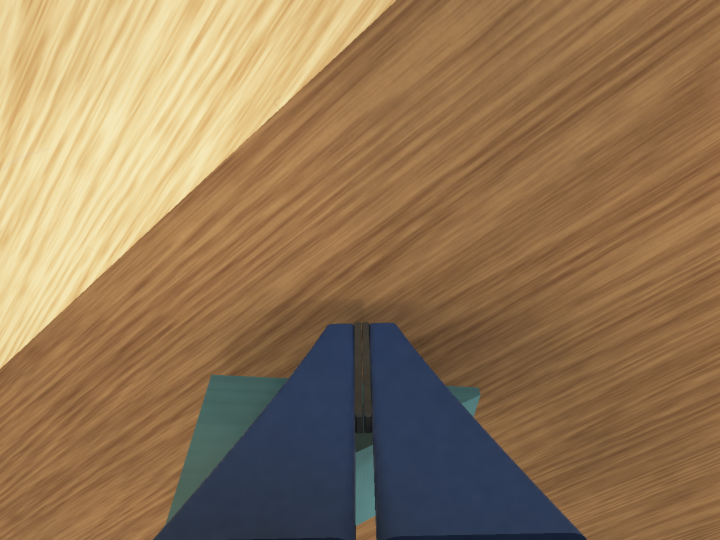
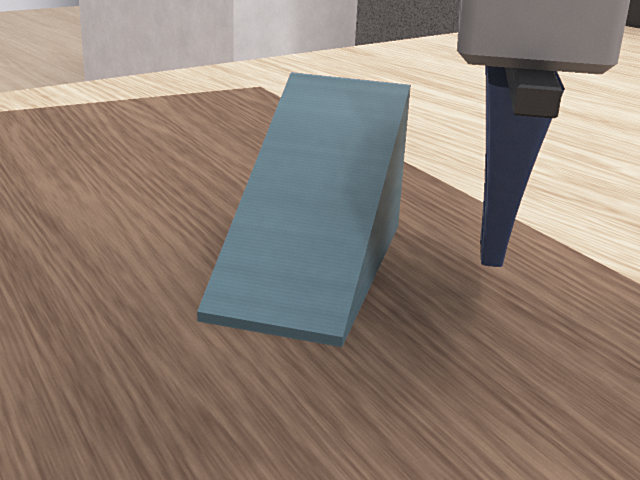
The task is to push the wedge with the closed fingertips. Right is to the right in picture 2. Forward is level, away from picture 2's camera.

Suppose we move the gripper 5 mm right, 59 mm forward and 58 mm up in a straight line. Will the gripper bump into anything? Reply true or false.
false
